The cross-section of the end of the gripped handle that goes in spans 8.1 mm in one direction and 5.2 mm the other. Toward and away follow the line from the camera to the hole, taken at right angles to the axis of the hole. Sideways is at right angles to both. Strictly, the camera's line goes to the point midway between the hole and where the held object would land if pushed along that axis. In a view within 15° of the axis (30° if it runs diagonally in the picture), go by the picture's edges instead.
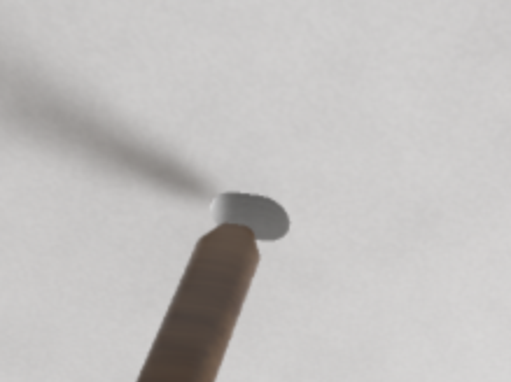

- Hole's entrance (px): (250, 217)
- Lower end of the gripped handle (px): (235, 233)
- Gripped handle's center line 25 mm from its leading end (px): (183, 362)
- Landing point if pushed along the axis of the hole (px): (243, 213)
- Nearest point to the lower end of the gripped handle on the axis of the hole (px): (242, 237)
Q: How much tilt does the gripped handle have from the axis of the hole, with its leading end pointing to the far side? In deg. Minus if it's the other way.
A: 0
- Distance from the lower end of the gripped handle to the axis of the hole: 0.9 mm
